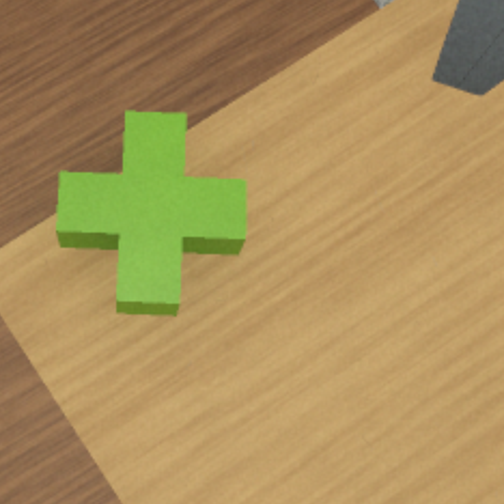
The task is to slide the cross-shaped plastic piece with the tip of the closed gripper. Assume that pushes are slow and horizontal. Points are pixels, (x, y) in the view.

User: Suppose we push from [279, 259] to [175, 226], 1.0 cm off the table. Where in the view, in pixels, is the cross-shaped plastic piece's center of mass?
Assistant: [151, 214]

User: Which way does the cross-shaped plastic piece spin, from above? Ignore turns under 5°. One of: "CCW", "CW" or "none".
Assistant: none
